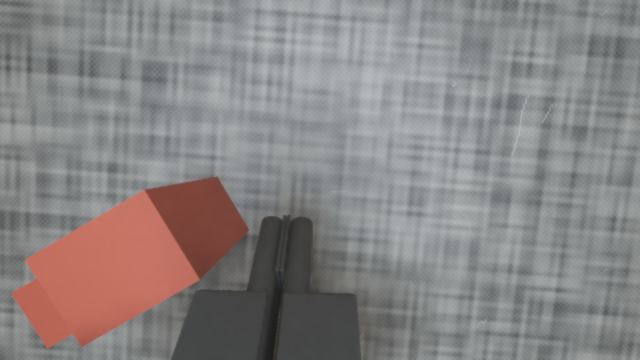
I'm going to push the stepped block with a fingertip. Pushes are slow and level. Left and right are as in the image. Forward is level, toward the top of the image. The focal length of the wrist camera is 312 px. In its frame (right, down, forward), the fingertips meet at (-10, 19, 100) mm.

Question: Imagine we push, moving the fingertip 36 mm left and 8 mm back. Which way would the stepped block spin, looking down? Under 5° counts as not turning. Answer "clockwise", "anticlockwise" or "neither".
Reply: neither

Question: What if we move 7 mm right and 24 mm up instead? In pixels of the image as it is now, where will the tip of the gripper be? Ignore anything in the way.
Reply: (307, 263)

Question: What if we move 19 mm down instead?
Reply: (293, 225)

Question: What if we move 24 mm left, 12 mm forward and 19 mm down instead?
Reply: (231, 195)

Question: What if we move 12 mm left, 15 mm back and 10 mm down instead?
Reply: (257, 273)

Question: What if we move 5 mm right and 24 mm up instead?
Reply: (298, 262)

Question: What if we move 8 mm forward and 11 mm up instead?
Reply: (284, 221)
